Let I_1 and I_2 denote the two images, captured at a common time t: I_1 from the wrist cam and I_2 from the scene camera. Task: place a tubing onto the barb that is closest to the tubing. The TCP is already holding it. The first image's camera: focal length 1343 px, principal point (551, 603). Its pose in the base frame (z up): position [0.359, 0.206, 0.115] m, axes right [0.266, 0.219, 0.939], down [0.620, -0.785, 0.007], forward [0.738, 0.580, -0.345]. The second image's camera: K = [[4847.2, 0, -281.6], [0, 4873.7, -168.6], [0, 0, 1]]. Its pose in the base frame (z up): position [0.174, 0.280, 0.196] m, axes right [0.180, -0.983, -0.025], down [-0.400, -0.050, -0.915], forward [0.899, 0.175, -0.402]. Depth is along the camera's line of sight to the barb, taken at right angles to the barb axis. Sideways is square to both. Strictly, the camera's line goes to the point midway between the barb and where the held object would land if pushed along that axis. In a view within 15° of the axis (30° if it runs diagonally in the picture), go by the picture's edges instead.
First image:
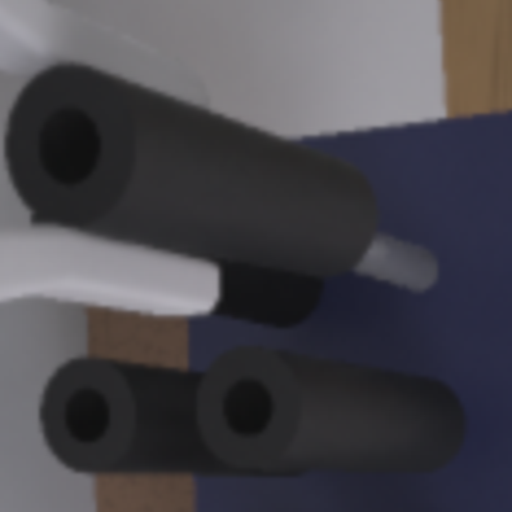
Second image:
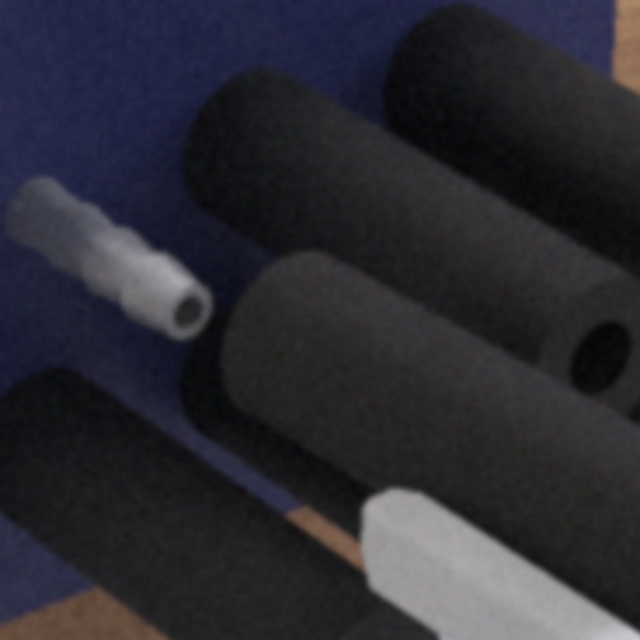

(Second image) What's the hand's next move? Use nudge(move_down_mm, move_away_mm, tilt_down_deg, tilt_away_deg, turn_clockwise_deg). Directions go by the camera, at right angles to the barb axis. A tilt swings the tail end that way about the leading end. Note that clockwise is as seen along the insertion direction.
nudge(2.1, 2.5, 2, -2, 0)
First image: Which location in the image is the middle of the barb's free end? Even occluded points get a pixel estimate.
(347, 244)
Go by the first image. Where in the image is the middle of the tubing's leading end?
(327, 217)
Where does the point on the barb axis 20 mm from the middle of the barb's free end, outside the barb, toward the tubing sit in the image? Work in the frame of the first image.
(226, 202)
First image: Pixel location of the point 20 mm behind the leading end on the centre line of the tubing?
(193, 180)
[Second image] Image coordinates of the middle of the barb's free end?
(188, 312)
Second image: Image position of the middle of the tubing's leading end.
(284, 331)
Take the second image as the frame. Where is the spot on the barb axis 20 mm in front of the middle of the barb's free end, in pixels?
(406, 456)
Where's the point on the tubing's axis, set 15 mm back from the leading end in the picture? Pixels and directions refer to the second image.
(466, 436)
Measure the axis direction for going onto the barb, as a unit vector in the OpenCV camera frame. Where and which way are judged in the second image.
[-0.54, -0.33, 0.78]
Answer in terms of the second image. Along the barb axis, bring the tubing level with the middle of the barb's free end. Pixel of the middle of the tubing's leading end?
(183, 265)
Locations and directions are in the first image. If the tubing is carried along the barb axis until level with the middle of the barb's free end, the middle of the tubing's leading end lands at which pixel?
(378, 237)
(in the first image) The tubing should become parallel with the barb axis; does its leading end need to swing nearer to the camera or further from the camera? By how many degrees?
Nearer, 2 degrees
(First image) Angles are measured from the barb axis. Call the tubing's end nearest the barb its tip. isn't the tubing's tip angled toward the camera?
no
